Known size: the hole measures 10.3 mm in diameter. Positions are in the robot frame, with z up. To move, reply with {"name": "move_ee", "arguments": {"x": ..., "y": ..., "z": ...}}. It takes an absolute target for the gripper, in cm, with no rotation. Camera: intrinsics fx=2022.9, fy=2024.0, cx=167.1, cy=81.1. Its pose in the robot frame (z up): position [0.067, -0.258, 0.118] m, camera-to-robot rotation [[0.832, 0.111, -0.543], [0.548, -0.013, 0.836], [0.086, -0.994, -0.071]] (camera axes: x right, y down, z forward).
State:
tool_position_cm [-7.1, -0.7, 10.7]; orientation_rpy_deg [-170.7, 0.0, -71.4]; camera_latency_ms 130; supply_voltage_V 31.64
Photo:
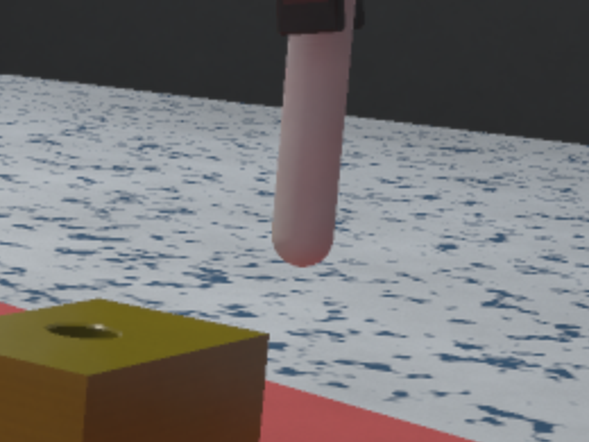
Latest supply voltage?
31.64 V
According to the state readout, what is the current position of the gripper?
[-7.1, -0.7, 10.7]
